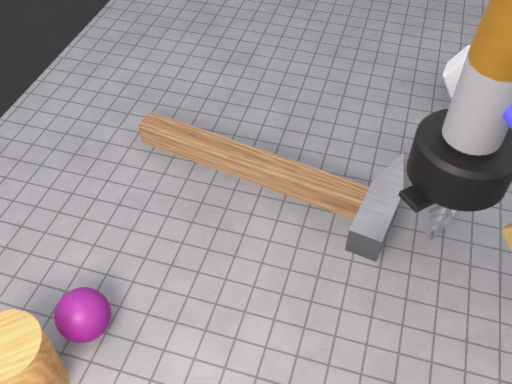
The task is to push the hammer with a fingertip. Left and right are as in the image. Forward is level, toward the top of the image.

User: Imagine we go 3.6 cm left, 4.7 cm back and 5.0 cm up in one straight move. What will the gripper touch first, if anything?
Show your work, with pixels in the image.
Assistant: Path of the gripper's tip: (431, 237) to (413, 246)
Height above the table: 1.2 cm to 6.2 cm
Nothing is in the way.
Answer: Nothing
